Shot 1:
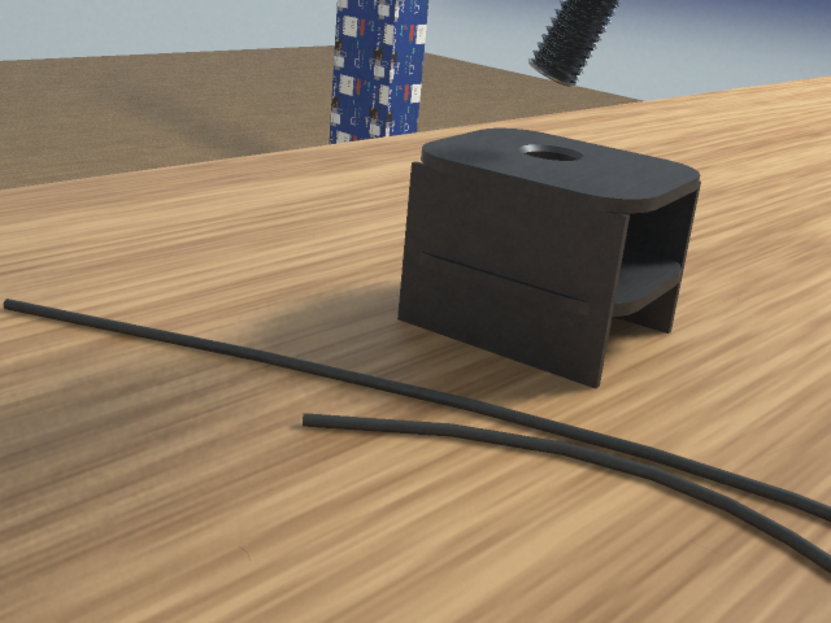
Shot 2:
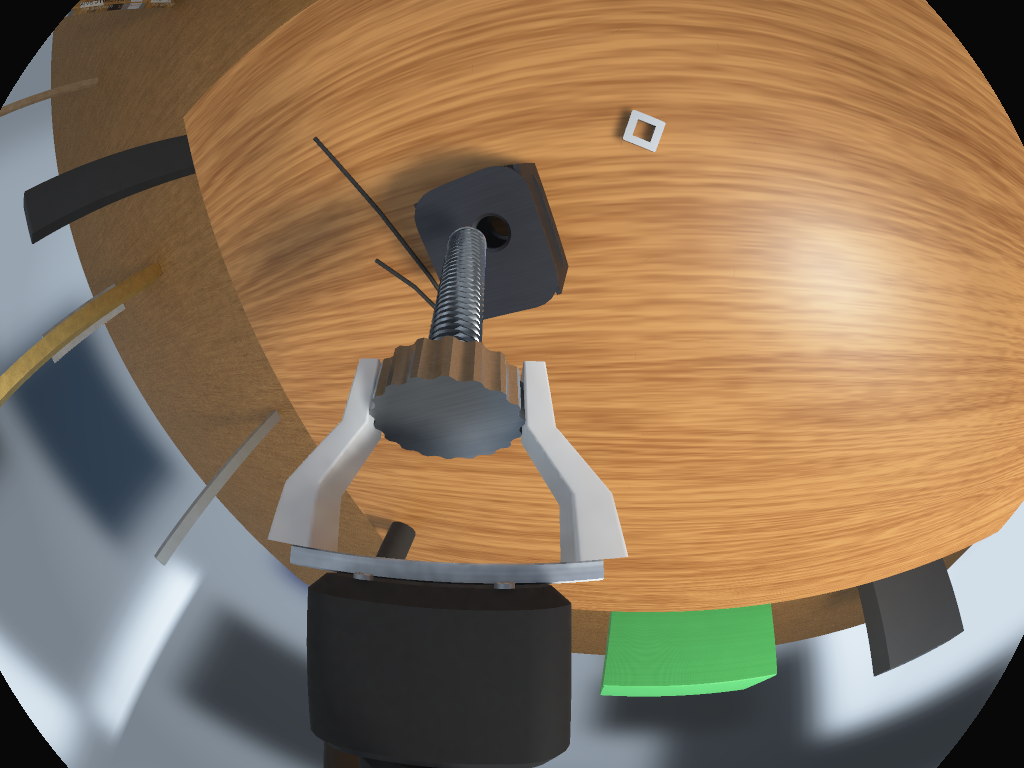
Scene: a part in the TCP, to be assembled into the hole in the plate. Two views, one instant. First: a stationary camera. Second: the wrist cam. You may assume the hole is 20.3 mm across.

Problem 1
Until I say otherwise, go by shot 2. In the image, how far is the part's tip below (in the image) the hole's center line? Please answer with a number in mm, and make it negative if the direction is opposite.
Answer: -1
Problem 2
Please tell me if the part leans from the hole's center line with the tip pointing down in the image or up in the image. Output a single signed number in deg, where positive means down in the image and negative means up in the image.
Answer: -16.2
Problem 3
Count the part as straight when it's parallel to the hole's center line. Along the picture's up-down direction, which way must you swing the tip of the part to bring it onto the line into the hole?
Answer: Downward
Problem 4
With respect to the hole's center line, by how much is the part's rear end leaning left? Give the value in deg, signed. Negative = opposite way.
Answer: -13.4
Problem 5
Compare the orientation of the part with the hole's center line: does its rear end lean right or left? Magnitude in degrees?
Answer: right, 13.4 degrees
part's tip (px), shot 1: (551, 74)
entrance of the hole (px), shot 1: (551, 152)
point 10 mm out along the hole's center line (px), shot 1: (554, 125)
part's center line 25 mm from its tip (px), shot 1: (586, 10)
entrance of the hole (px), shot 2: (490, 233)
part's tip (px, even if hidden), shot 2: (467, 242)
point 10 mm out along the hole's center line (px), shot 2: (486, 236)
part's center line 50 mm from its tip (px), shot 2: (459, 302)
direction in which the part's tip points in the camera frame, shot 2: [-0.01, -0.80, 0.60]
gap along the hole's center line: 28 mm
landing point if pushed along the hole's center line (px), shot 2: (483, 231)
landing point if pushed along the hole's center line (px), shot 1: (540, 152)
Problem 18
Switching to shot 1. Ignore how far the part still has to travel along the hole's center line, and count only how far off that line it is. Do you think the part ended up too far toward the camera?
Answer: Yes
